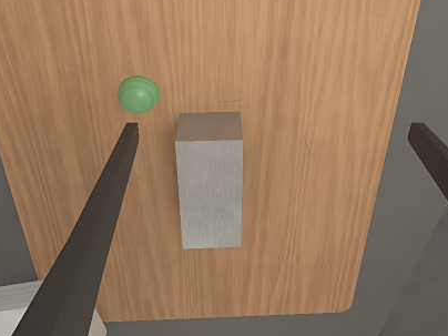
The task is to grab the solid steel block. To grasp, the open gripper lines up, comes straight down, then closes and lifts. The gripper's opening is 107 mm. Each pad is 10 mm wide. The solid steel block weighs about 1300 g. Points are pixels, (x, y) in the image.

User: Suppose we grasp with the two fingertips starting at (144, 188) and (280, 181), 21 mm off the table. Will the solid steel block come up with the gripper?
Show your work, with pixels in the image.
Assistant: Way in: clear.
The fingers overlap it by 12 mm from their tips.
Width at the pads: 47 mm
Once gripped, the pads press on it head-on.
Weight: about 1300 g
Center of mass: (211, 181), 1 mm horizontally from the middle of where it's gripped
The pads can hold that.
Answer: Yes
